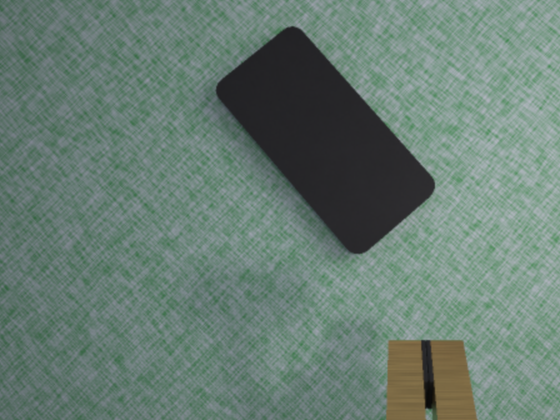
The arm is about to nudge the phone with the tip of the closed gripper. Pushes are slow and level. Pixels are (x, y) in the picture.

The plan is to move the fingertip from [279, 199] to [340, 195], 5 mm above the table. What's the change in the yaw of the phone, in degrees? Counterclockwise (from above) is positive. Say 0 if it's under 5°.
21
